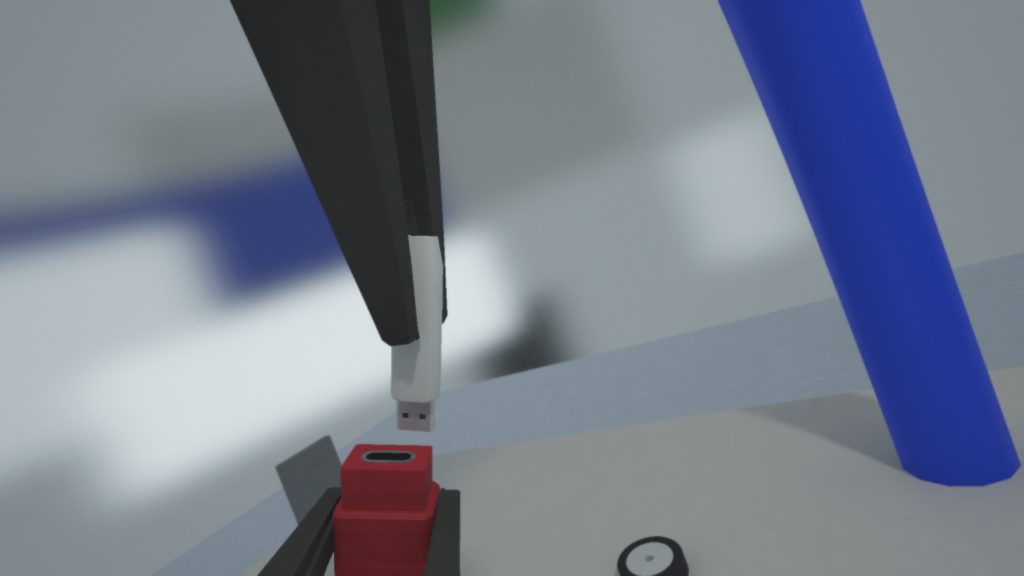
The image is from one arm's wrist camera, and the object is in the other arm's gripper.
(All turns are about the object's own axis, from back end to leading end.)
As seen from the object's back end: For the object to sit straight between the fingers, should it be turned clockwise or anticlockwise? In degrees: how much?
Clockwise, 11.9°
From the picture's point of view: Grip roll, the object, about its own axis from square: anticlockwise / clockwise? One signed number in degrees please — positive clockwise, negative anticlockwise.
-11.9
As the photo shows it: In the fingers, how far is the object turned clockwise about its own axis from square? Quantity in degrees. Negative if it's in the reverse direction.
-11.9
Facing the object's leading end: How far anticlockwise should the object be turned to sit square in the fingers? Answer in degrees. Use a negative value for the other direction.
11.9
